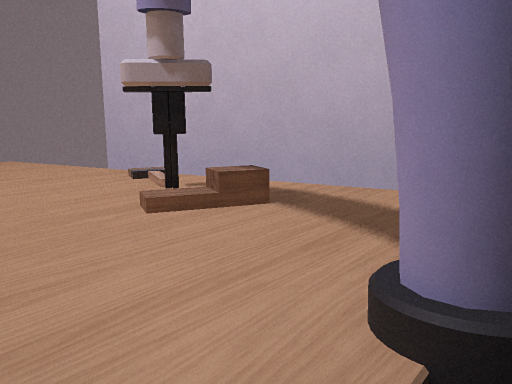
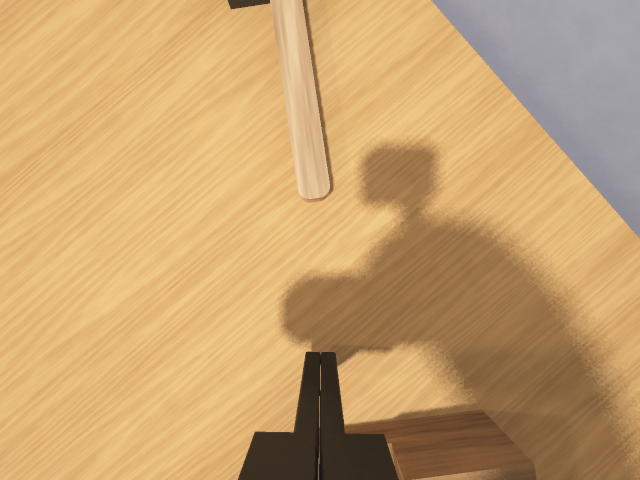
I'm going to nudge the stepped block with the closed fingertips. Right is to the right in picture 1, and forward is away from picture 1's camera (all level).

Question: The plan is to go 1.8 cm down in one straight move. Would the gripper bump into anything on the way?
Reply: Yes
